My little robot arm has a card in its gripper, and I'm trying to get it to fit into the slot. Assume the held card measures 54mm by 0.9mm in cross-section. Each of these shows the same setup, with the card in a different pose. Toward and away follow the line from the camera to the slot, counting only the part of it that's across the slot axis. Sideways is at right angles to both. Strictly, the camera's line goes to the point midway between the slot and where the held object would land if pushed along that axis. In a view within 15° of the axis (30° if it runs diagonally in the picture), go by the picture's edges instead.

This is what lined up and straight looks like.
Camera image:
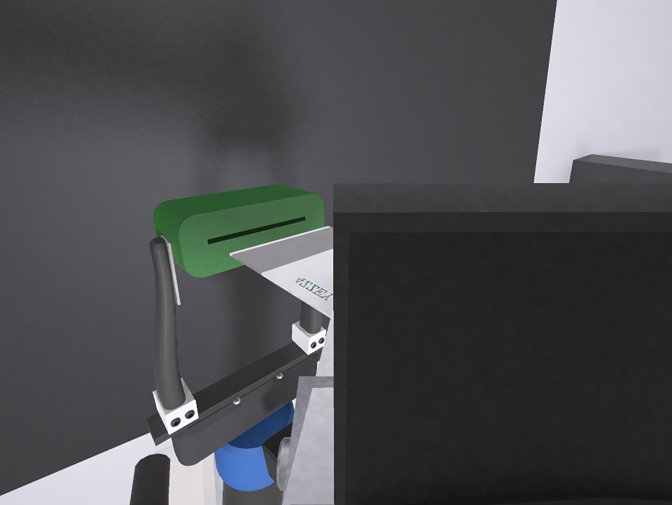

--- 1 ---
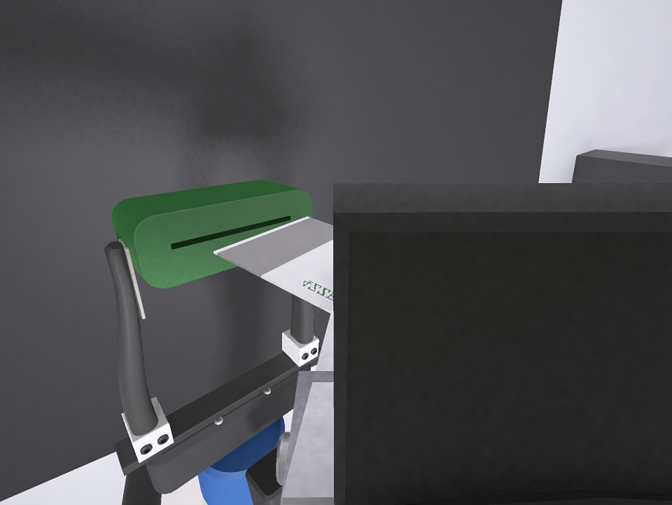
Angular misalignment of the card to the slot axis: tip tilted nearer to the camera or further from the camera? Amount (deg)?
14 degrees nearer
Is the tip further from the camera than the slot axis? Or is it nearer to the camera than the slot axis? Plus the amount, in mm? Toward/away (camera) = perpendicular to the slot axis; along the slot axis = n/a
7 mm further
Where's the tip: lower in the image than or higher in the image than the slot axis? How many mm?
5 mm higher
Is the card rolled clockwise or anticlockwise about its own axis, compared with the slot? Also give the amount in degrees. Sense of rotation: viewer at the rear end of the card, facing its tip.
1 degree clockwise
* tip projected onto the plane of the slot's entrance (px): [255, 227]
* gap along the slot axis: 10 mm

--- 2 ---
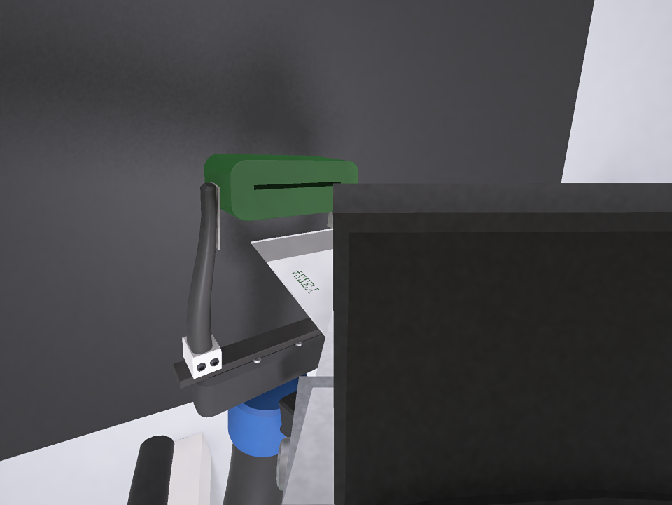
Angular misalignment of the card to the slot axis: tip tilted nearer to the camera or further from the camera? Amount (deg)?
10 degrees further
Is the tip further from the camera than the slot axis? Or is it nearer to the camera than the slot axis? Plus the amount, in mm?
5 mm nearer
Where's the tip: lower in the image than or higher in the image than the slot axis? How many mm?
22 mm lower
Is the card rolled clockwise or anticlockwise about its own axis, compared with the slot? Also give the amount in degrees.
5 degrees anticlockwise
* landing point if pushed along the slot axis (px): [281, 221]
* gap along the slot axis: 25 mm

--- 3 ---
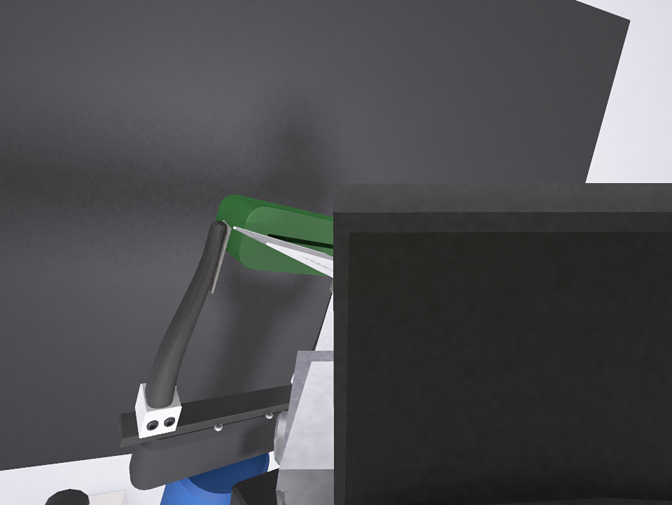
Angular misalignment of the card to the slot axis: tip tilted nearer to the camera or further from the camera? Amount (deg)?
6 degrees nearer
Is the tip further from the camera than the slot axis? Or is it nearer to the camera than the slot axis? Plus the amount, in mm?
20 mm nearer
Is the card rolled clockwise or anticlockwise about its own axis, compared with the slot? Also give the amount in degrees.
7 degrees clockwise
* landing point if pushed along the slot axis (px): [280, 240]
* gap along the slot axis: 4 mm

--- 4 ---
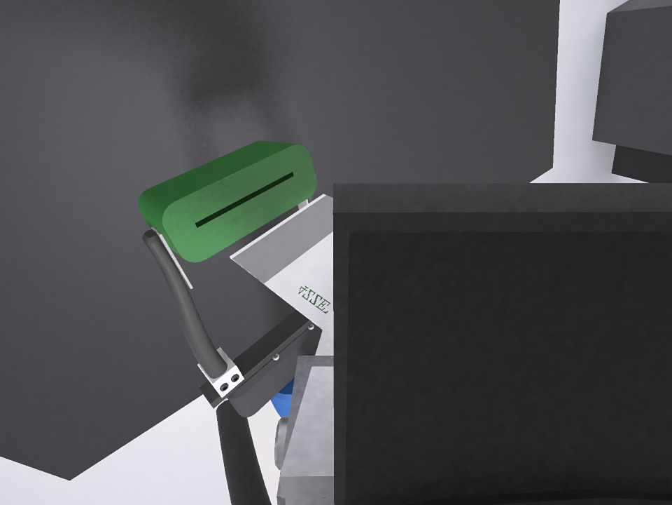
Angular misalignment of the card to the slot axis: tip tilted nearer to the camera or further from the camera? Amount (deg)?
5 degrees nearer
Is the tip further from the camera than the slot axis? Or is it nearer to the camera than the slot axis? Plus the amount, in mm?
7 mm further
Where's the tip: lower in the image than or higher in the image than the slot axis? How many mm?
6 mm lower
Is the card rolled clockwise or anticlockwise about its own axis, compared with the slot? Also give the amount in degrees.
3 degrees anticlockwise
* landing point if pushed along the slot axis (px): [256, 214]
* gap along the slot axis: 21 mm

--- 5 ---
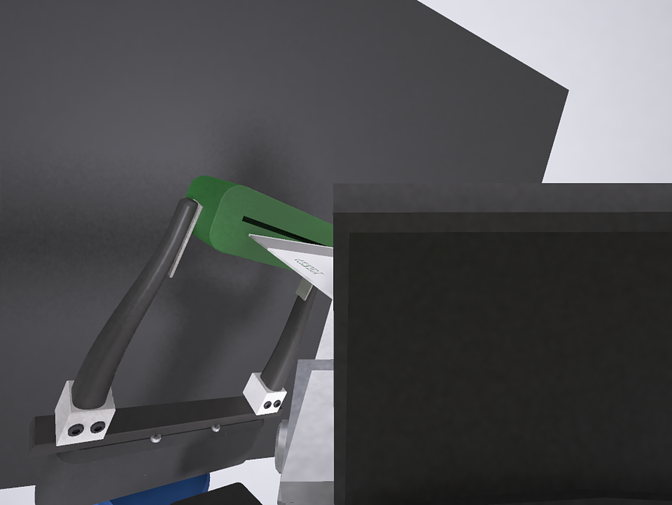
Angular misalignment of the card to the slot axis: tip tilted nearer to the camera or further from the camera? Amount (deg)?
12 degrees further
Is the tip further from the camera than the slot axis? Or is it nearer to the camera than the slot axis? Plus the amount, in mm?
4 mm further
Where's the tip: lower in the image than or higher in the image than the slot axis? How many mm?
1 mm lower
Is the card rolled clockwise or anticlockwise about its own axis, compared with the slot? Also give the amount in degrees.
10 degrees anticlockwise
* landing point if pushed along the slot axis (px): [295, 240]
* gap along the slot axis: 6 mm

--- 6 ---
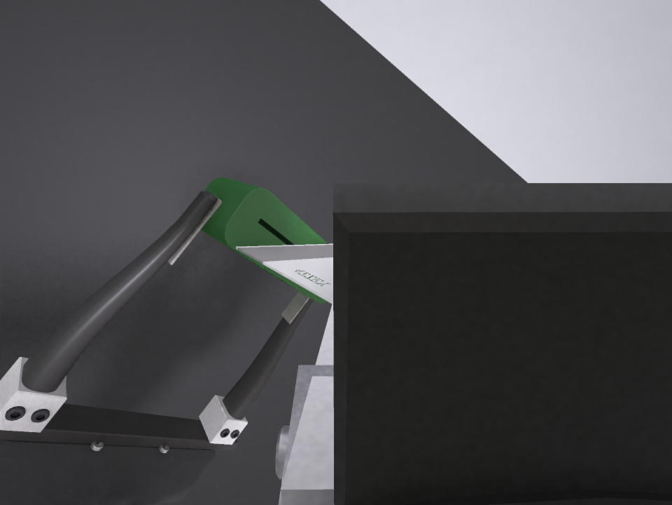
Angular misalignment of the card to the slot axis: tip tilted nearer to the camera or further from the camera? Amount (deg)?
6 degrees further
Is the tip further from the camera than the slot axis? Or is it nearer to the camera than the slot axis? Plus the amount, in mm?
8 mm nearer
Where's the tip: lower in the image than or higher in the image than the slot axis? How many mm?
0 mm
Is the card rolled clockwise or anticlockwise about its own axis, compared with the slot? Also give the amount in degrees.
33 degrees anticlockwise
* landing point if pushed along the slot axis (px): [286, 243]
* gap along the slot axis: 4 mm
